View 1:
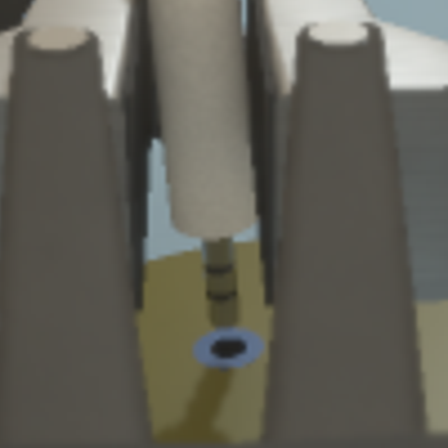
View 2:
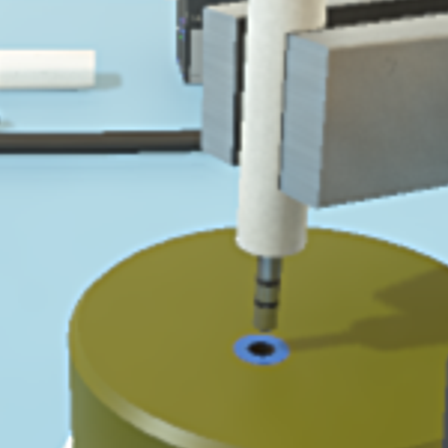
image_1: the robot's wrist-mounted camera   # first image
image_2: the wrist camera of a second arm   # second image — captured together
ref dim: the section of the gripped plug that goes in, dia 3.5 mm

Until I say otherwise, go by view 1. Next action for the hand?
It's lined up and straight, so push it straight in.
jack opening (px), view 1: (228, 348)
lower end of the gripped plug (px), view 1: (225, 324)
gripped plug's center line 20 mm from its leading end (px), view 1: (210, 167)
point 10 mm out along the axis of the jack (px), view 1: (220, 274)
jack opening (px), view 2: (261, 349)
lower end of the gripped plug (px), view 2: (264, 327)
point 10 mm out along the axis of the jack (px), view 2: (265, 289)
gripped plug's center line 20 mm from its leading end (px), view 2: (273, 200)
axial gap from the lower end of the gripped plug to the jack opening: 4 mm
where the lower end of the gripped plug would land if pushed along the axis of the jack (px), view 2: (263, 348)
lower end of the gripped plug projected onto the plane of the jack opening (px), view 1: (228, 349)
